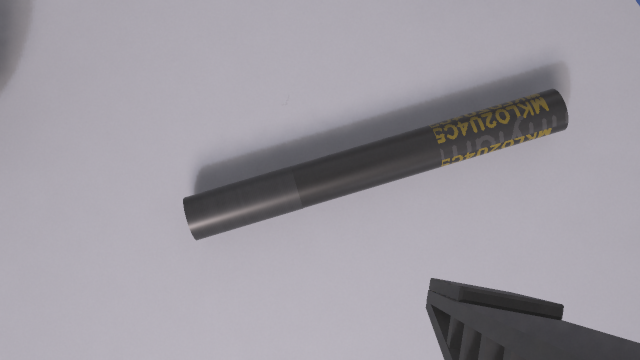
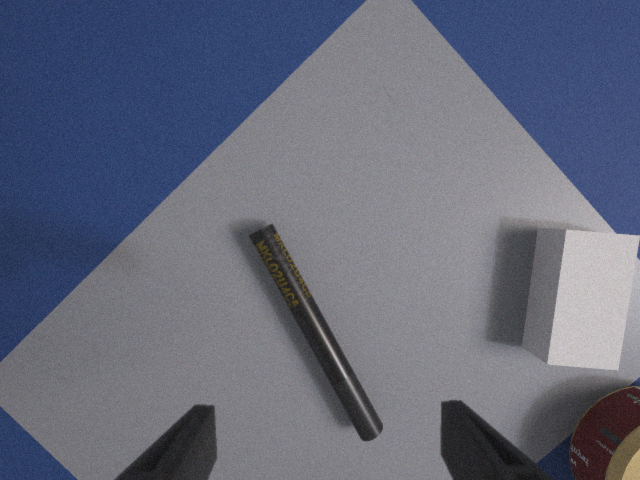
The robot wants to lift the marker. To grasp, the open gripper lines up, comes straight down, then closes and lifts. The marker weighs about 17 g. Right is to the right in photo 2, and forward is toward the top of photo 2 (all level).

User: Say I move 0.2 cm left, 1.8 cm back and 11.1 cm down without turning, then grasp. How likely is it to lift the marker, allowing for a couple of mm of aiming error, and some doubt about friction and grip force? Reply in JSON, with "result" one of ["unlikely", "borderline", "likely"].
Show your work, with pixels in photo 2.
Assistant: Open fingertips: (273, 338) and (372, 336)
Their height above the table: 0.6 cm
Way in: clear.
The fingers overlap it by 1.0 cm from their tips.
Width at the pads: 2.4 cm
Once gripped, the pads press on it head-on.
Weight: about 17 g
Center of mass: (317, 333), 0.4 cm horizontally from the middle of where it's gripped
The pads can hold that.
Answer: {"result": "likely"}
